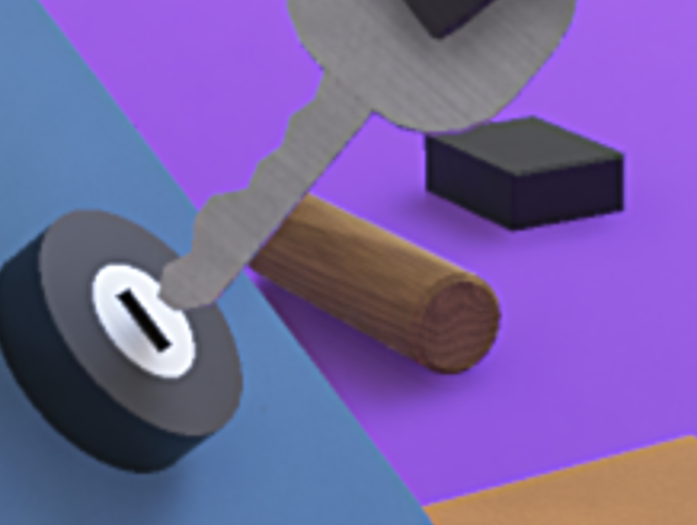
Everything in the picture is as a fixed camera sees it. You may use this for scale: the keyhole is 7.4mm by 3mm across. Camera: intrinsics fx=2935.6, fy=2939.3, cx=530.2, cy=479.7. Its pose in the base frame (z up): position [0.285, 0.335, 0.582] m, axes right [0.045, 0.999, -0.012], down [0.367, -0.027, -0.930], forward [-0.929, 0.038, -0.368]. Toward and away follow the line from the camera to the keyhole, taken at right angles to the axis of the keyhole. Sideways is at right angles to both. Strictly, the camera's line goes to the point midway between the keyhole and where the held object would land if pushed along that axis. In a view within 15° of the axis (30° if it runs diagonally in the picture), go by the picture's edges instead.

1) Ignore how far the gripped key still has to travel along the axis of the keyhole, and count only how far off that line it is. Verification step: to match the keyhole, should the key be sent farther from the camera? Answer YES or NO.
NO
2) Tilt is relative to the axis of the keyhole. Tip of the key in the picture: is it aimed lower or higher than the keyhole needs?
lower
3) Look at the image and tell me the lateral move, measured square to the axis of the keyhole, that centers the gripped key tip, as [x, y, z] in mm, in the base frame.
[1.1, -0.5, 0.0]
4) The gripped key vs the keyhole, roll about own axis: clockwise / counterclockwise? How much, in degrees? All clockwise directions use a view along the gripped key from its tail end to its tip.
0.0°
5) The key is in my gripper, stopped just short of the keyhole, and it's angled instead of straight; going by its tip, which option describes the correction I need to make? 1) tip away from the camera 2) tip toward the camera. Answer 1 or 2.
1
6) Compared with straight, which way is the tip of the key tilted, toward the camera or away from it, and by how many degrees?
Toward the camera, 31.0°
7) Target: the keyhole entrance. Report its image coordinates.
(143, 320)
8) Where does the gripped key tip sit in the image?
(165, 304)
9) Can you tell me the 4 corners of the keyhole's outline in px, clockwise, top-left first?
(114, 296), (128, 287), (173, 345), (159, 354)
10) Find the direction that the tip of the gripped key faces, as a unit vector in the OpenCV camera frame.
[-0.64, 0.77, 0.00]
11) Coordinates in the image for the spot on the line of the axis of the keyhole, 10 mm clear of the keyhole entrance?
(209, 268)
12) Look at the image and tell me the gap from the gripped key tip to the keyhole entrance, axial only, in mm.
2.4
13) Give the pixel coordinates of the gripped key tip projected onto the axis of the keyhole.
(159, 308)
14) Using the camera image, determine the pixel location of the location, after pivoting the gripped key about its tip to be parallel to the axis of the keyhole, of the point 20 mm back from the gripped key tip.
(300, 197)
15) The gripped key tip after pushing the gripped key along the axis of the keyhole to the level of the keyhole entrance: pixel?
(149, 317)
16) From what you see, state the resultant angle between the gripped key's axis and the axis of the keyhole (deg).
32.9
